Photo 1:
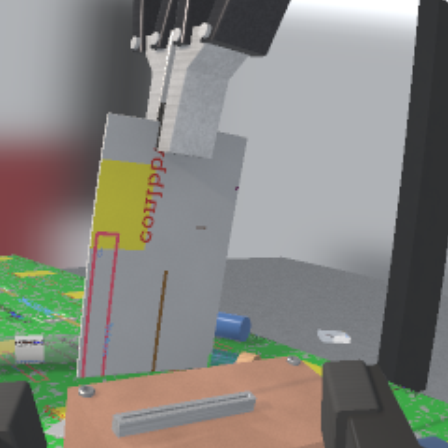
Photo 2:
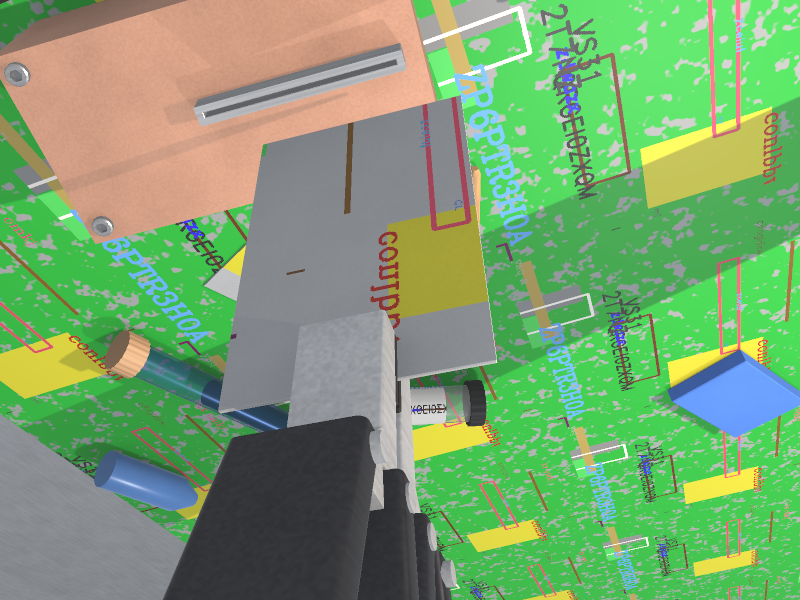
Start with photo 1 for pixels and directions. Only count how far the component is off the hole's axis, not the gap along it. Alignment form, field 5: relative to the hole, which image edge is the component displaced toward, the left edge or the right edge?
Left edge

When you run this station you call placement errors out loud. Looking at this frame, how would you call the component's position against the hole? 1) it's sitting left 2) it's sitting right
1

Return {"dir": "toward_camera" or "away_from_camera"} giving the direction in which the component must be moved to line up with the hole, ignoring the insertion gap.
{"dir": "away_from_camera"}

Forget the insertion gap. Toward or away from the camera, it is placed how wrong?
Too much toward the camera

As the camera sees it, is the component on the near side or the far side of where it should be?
the near side

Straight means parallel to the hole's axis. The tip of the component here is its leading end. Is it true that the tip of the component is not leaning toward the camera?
No

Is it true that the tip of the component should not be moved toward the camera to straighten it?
Yes

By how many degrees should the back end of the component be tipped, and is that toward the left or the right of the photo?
3.0°, toward the right.

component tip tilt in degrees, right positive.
3.0

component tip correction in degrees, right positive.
-3.0
